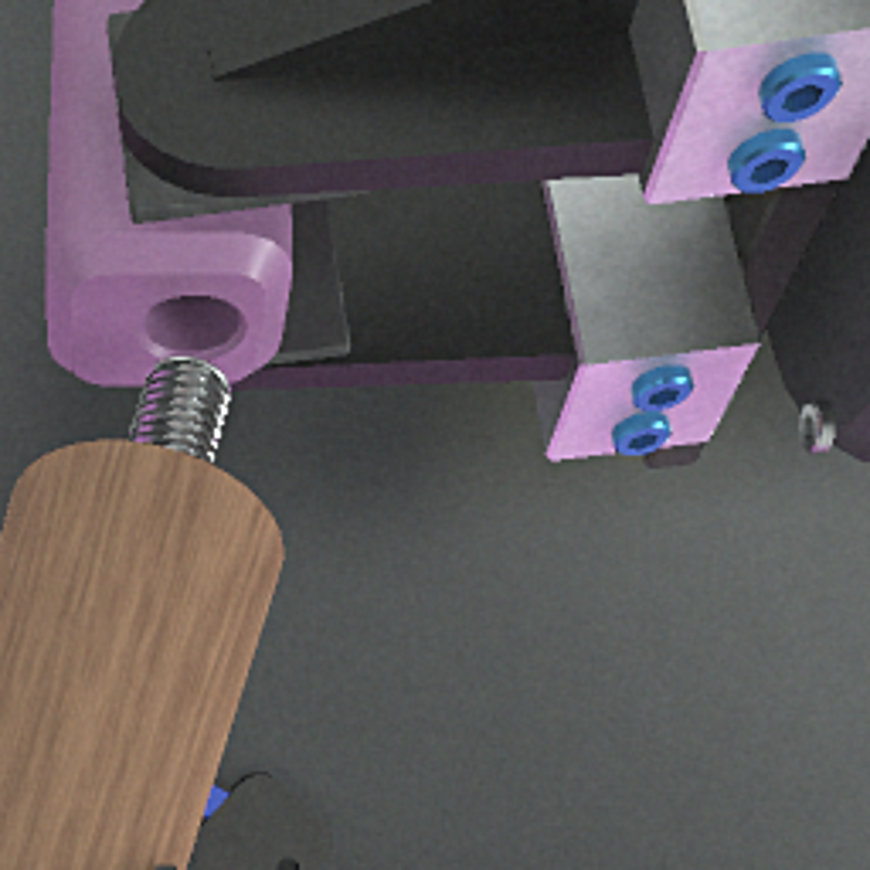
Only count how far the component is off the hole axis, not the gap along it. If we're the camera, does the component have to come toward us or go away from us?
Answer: toward us
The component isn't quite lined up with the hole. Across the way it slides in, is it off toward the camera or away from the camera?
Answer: away
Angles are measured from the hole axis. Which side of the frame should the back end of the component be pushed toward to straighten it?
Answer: Right
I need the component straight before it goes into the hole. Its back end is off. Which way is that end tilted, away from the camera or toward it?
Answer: Toward the camera.
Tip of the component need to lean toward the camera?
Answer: Yes
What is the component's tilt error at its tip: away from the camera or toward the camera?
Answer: The tip is off by 8° away from the camera.
